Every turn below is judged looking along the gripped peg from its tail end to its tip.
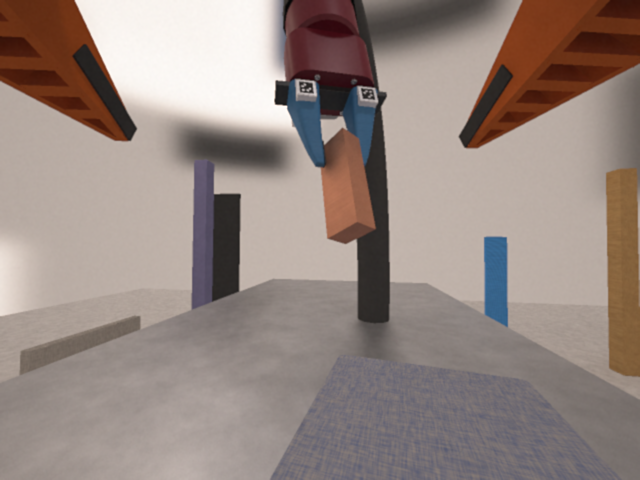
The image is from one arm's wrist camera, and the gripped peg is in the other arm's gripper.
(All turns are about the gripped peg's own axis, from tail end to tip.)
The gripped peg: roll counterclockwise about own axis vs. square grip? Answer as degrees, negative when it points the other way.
29
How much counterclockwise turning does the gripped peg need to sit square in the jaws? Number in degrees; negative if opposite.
-29
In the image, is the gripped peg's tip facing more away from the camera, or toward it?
Toward
